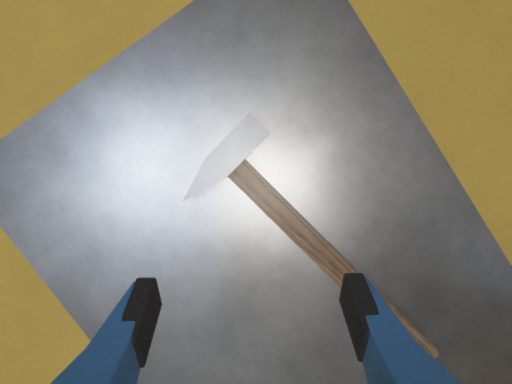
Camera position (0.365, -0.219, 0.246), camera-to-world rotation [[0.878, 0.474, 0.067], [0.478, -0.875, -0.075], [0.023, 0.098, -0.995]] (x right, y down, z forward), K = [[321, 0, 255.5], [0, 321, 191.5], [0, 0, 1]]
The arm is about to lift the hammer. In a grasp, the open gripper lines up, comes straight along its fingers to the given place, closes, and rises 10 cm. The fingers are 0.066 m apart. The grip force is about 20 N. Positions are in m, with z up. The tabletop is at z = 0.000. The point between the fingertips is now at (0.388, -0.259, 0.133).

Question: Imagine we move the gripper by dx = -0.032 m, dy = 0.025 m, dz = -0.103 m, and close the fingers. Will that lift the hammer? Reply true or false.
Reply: false
